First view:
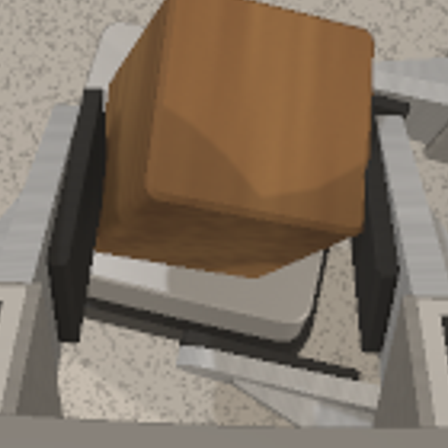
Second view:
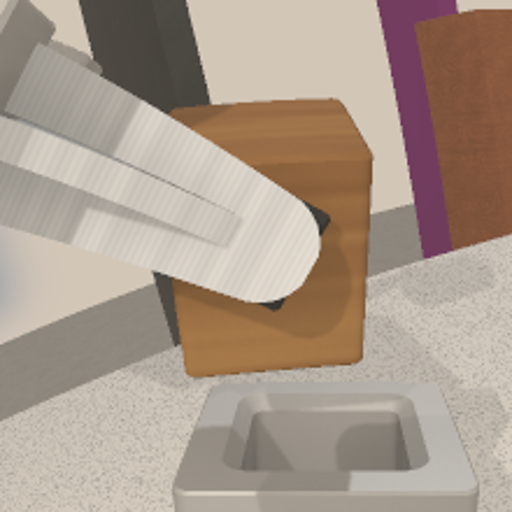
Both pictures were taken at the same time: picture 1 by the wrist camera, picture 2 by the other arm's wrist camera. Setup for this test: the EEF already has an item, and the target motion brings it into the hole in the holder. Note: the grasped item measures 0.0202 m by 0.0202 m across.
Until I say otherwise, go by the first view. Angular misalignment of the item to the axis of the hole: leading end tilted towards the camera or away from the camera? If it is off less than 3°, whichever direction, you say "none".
Away

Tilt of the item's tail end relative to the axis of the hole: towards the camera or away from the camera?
Towards

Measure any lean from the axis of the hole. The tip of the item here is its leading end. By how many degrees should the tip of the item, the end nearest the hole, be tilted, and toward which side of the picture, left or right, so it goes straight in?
18° to the right

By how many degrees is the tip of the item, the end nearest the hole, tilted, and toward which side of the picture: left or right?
18° to the left

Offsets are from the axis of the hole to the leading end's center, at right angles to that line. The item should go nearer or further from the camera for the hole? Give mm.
Further, 6.8 mm.

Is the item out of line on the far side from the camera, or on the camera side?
On the camera side, 6.8 mm.

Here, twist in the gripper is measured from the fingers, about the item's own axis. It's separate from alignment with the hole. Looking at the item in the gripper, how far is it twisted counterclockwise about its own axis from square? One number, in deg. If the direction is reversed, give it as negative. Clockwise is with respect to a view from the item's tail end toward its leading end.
-4

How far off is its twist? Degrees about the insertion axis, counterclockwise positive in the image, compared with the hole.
+8

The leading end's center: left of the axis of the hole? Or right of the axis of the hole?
Left

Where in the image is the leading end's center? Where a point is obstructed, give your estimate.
(185, 178)

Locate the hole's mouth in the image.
(200, 163)

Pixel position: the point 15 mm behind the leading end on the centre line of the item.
(230, 140)

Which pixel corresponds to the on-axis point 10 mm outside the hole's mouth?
(199, 134)

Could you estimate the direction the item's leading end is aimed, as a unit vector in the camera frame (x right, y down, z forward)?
[-0.33, 0.29, 0.90]

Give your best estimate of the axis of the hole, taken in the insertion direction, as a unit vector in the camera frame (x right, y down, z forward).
[-0.02, 0.37, 0.93]

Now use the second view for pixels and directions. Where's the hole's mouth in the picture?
(325, 427)

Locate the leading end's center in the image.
(268, 324)

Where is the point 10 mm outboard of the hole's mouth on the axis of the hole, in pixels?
(325, 354)

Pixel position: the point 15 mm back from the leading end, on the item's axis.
(263, 214)

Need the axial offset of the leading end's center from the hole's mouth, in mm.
14.0

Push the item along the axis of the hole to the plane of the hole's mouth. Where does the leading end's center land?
(272, 427)

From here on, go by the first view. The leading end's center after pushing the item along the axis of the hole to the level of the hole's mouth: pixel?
(187, 215)
